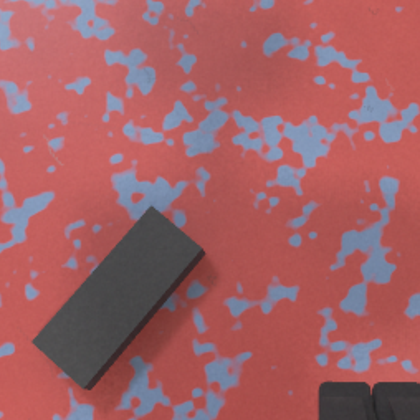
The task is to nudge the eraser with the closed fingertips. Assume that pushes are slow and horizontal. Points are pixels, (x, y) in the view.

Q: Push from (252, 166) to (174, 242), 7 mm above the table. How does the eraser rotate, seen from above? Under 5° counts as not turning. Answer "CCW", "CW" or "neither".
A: neither
